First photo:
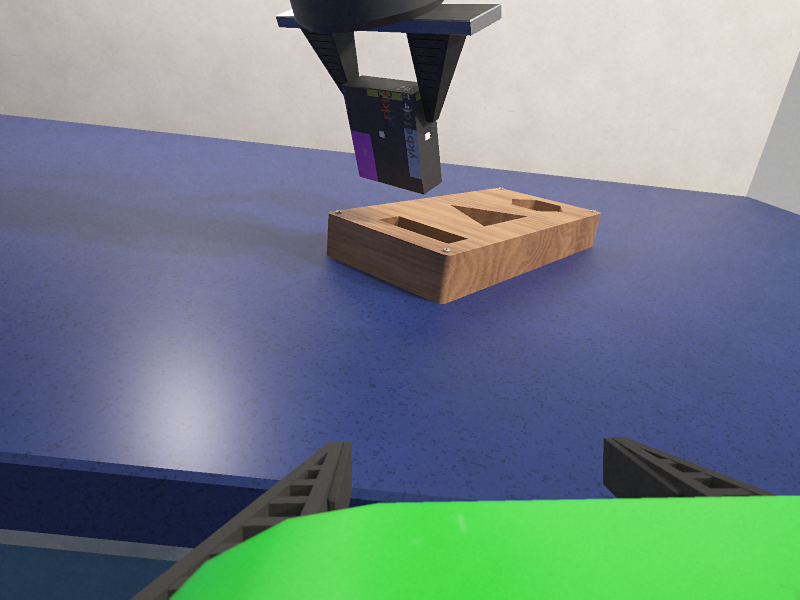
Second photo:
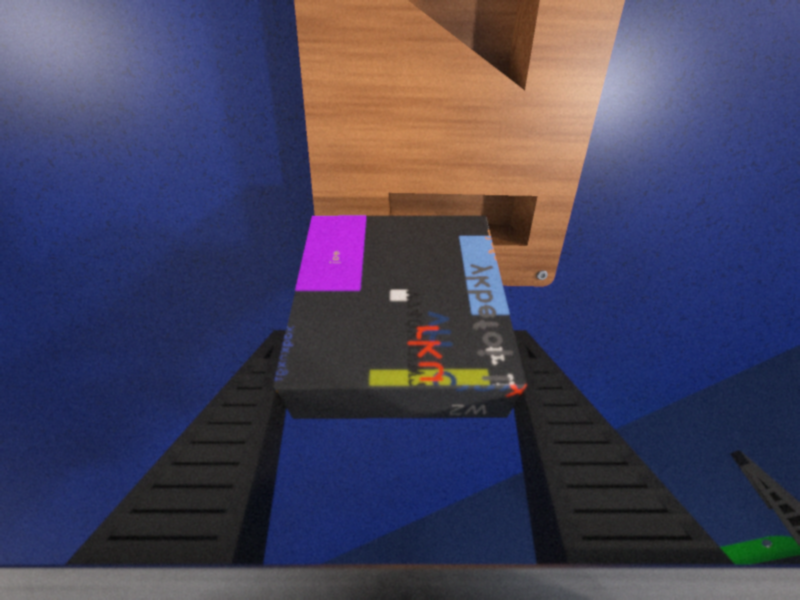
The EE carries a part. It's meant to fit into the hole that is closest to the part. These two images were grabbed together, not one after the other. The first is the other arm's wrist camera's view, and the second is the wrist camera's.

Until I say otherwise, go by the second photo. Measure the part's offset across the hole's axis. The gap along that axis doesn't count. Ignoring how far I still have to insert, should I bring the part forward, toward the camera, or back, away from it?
I should bring it back.
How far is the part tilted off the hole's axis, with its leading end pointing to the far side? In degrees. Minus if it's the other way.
-20
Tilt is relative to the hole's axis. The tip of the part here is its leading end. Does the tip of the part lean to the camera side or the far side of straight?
It leans to the camera side, by 20°.
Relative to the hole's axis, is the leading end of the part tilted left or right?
Right
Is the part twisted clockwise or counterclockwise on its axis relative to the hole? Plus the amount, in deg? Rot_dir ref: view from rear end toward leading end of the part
Counterclockwise, 1 degree
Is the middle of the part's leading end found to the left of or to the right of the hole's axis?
Left
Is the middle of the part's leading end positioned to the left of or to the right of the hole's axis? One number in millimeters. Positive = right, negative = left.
-22
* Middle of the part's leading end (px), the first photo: (399, 179)
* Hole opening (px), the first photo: (421, 228)
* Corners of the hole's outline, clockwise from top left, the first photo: (377, 219), (398, 216), (468, 238), (448, 243)
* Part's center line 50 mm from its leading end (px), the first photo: (387, 96)
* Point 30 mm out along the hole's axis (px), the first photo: (427, 178)
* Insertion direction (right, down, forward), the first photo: [-0.10, 0.91, 0.39]
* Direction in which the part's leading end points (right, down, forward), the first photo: [0.13, 0.77, 0.63]
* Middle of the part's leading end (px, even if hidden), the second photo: (399, 235)
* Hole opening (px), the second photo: (460, 220)
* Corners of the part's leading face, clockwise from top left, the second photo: (314, 216), (483, 215), (475, 253), (322, 254)
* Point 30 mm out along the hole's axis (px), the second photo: (474, 250)
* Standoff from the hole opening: 24 mm
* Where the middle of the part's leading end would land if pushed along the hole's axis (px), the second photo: (399, 213)
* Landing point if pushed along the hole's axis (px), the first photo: (395, 219)
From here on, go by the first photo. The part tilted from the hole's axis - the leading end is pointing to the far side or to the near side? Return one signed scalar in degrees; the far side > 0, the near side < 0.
17
